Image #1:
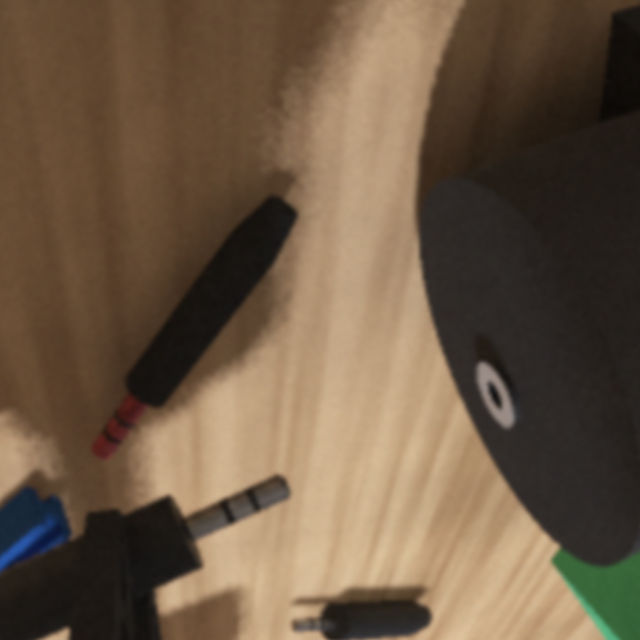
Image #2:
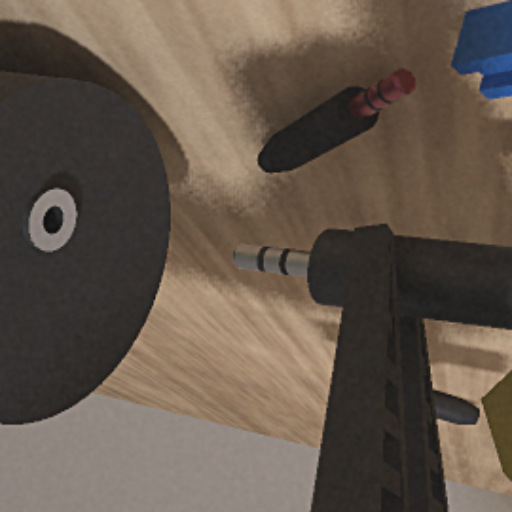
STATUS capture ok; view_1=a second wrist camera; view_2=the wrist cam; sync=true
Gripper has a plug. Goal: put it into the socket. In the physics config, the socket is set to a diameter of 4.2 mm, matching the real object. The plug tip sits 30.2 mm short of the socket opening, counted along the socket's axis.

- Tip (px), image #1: (287, 484)
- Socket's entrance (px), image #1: (495, 395)
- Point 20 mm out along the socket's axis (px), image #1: (360, 455)
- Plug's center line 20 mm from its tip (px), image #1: (143, 550)
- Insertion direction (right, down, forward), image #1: [0.91, -0.41, 0.03]
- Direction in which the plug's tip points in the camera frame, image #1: [0.91, -0.42, -0.04]
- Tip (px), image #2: (237, 255)
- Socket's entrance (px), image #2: (53, 220)
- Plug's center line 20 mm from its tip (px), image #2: (367, 271)
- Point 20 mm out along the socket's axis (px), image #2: (170, 239)
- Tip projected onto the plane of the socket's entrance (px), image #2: (58, 225)
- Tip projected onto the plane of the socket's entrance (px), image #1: (496, 390)
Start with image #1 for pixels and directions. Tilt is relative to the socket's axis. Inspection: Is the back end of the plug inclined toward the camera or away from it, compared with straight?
The back end is inclined 4° away from the camera.
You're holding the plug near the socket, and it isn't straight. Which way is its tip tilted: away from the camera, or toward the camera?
toward
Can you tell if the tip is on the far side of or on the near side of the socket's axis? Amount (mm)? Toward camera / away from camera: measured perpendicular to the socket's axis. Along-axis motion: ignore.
Near side, 1 mm
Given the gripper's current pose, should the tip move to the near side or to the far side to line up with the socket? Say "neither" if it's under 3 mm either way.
neither
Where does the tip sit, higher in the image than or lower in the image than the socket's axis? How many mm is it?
0 mm
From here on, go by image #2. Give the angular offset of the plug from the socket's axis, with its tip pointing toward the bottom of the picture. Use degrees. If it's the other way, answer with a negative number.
2
